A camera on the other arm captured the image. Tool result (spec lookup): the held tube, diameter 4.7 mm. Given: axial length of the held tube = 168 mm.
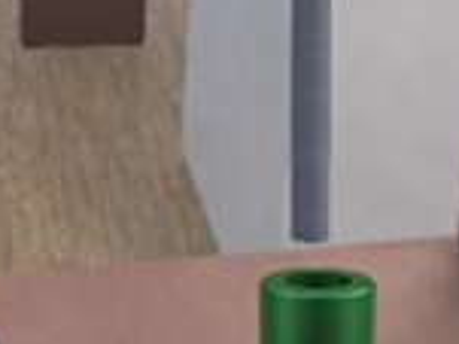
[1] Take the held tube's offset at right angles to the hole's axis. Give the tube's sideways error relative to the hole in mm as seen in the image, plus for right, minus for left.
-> -0.9 mm
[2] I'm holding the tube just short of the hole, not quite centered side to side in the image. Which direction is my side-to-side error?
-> Leftward.
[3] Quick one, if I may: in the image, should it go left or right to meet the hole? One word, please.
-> right
